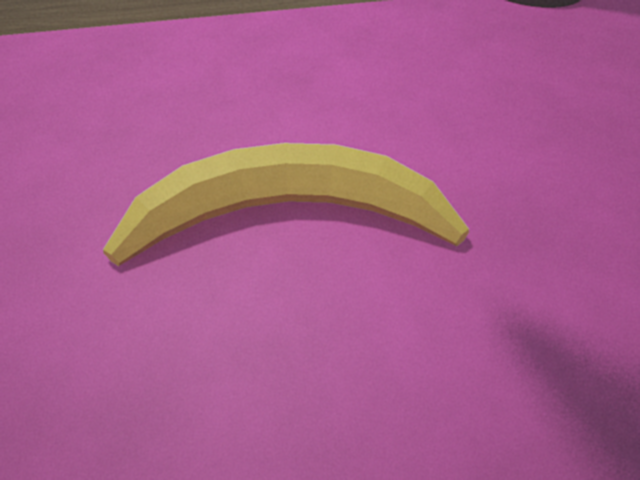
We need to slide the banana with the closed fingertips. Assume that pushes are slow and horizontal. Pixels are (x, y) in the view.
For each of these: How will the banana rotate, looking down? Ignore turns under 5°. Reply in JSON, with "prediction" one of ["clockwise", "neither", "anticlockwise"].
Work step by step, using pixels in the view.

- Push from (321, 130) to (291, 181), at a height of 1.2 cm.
Center of mass: (287, 188)
The line of the push goes through the center of mass.
That leaves almost no lever to turn it.
Answer: {"prediction": "neither"}
